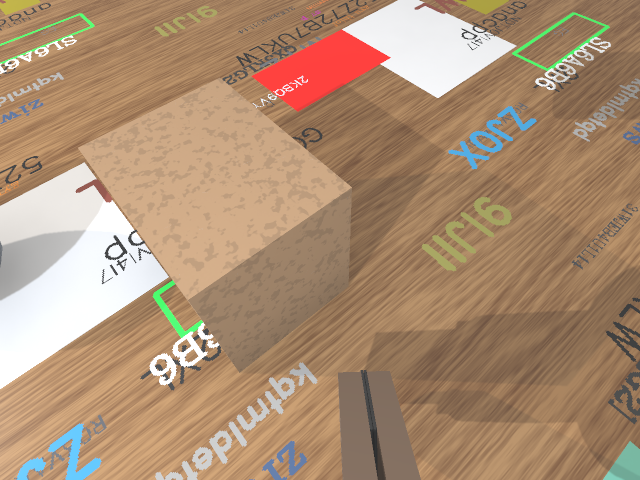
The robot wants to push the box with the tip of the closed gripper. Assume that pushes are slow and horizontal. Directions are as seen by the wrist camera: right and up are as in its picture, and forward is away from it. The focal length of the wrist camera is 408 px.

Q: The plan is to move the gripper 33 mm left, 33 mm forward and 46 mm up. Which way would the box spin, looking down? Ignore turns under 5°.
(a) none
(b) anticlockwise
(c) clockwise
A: b

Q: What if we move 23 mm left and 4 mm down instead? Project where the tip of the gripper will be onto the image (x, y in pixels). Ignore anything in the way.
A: [308, 402]

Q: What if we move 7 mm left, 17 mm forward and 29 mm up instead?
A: [343, 318]

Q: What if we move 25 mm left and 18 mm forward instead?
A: [306, 379]
